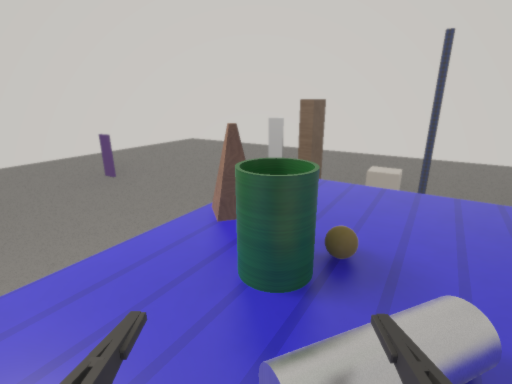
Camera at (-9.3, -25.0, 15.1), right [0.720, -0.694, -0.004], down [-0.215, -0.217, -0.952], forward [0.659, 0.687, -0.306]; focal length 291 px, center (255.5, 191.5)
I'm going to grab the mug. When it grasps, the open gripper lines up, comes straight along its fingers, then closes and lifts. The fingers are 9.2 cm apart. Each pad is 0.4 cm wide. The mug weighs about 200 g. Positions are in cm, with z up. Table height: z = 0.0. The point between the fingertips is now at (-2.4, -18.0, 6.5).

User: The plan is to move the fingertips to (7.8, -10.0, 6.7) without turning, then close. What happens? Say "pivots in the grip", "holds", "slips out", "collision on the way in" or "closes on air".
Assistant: holds

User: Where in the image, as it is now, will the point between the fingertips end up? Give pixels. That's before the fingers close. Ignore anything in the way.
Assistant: (279, 204)

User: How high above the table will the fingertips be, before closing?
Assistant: 6.7 cm

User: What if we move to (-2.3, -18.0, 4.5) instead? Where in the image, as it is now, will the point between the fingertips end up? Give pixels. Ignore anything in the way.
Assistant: (259, 354)

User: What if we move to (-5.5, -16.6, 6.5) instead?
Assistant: (172, 340)
